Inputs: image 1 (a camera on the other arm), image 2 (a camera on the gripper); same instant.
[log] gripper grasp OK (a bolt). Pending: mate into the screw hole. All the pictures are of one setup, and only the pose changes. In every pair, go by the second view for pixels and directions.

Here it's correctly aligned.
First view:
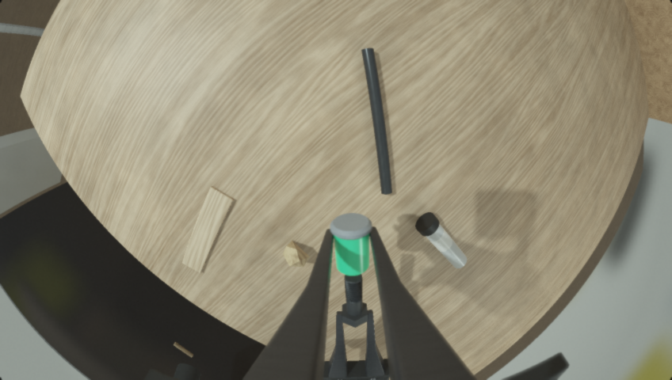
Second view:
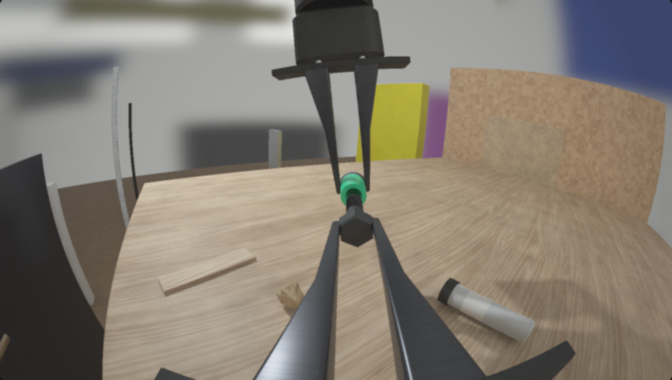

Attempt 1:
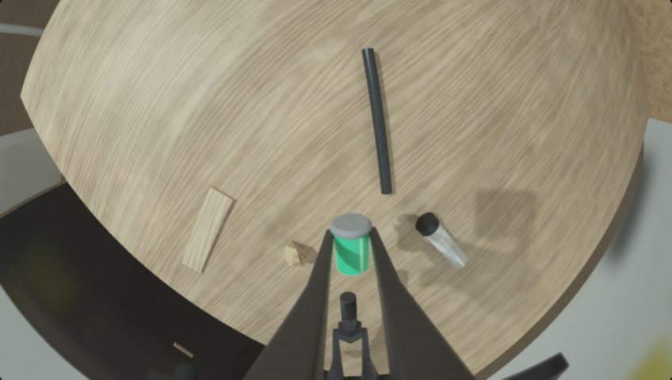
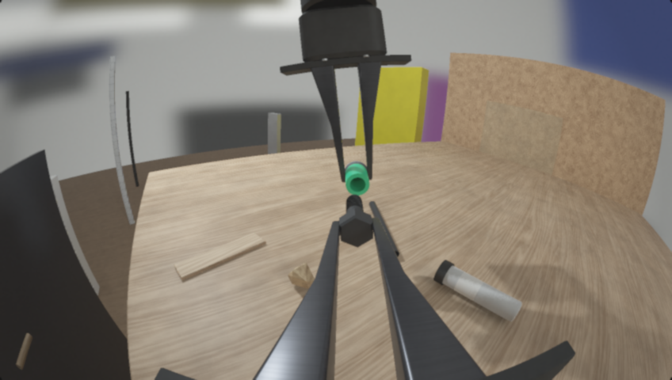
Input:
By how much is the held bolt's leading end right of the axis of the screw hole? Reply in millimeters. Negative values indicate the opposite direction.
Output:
-4.2
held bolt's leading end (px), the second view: [354, 201]
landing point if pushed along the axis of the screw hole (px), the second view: [352, 185]

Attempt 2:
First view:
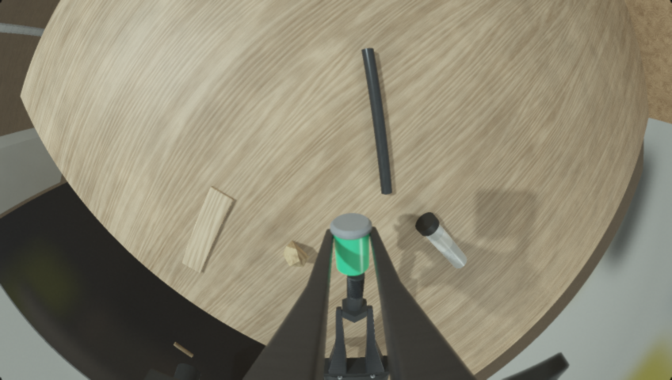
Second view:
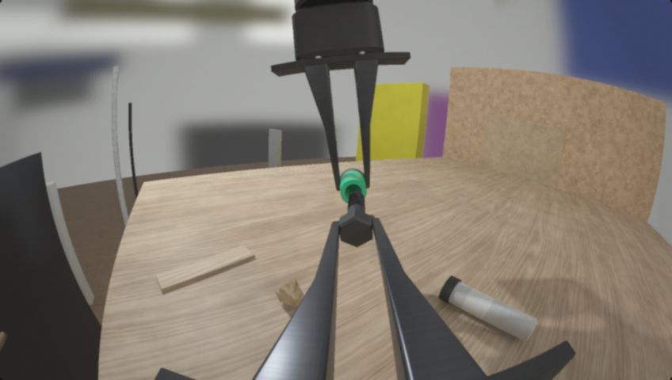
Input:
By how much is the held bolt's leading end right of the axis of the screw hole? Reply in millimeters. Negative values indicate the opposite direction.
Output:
+1.8
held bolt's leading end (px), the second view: [356, 198]
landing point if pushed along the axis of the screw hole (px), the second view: [355, 193]
